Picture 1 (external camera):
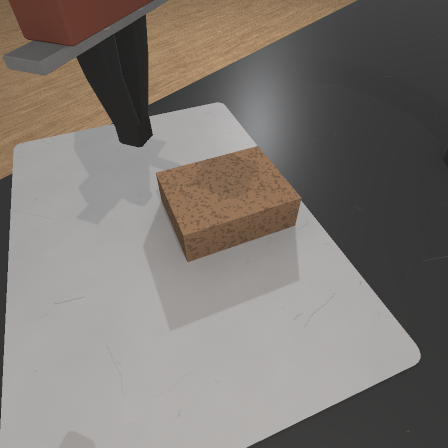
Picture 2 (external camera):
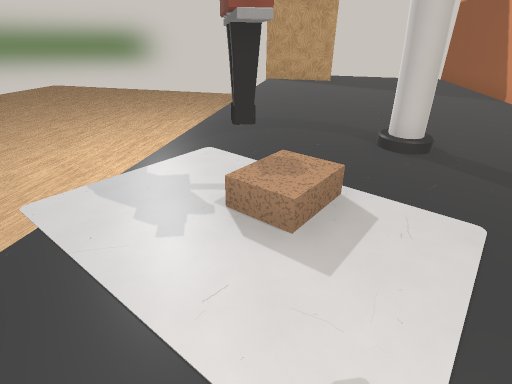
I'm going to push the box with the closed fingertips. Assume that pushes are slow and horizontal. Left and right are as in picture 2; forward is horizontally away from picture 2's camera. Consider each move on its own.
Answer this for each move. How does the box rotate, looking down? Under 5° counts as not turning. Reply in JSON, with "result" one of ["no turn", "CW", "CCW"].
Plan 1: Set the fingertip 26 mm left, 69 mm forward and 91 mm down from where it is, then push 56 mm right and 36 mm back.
{"result": "CCW"}
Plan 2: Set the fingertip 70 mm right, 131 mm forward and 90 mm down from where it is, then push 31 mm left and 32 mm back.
{"result": "CCW"}
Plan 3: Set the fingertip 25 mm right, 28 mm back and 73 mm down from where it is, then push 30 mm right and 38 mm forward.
{"result": "CCW"}
